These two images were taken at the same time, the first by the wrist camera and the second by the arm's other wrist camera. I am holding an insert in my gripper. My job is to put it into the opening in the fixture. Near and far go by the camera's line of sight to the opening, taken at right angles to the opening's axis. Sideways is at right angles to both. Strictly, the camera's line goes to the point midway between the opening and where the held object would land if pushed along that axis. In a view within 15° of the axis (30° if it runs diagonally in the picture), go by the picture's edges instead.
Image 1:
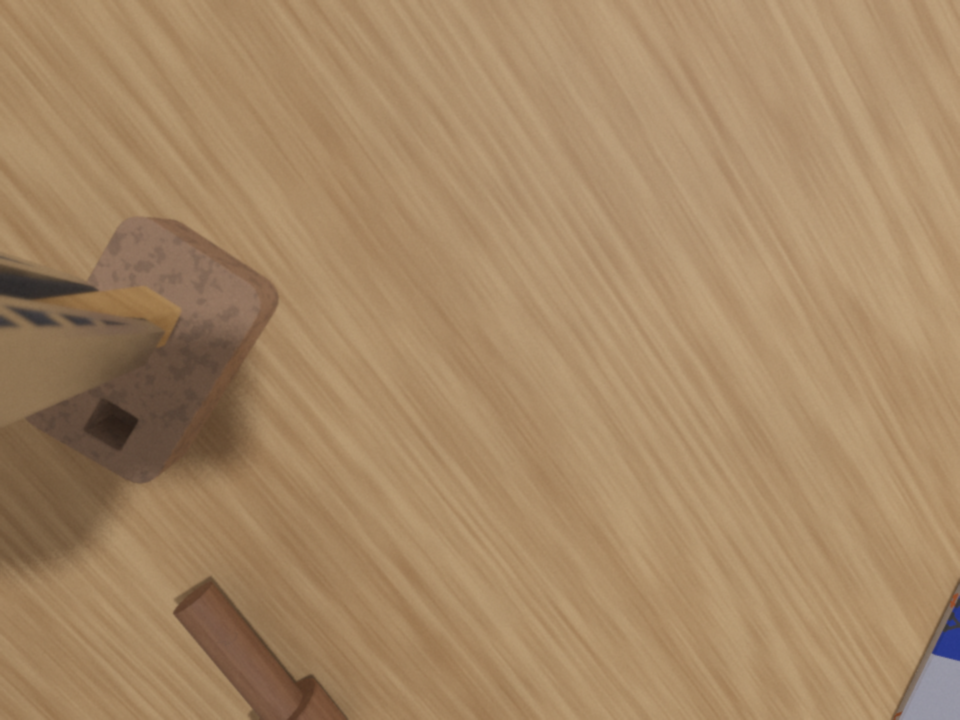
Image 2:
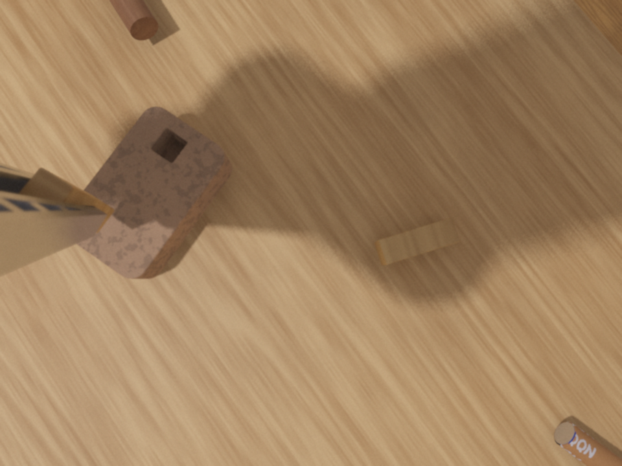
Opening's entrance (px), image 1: (110,425)
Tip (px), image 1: (153,316)
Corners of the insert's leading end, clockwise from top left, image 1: (142,284), (182,309), (163,347), (124,322)
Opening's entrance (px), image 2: (168,145)
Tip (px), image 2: (93,213)
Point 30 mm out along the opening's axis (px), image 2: (136,112)
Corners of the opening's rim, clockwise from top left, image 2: (166,127), (187,141), (171,163), (149,148)
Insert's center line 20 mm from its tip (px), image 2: (66,201)
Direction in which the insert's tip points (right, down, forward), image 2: [-0.13, 0.13, 0.98]
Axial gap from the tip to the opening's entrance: 13.6 mm
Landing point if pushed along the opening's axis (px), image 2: (112,219)
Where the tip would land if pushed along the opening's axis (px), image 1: (180,309)
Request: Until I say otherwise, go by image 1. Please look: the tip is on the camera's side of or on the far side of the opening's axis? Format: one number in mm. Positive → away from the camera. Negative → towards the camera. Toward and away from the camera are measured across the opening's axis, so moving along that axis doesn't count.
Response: -30.5
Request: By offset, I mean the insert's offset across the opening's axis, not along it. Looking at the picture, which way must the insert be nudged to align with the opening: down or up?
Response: Down
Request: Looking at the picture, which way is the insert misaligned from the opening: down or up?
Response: Up
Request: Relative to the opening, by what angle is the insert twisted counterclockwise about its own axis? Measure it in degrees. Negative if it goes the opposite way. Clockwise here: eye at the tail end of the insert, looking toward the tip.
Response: +2
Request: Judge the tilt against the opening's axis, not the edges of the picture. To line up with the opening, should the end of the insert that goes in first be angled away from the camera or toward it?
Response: away
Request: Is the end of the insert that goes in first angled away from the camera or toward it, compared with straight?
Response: toward
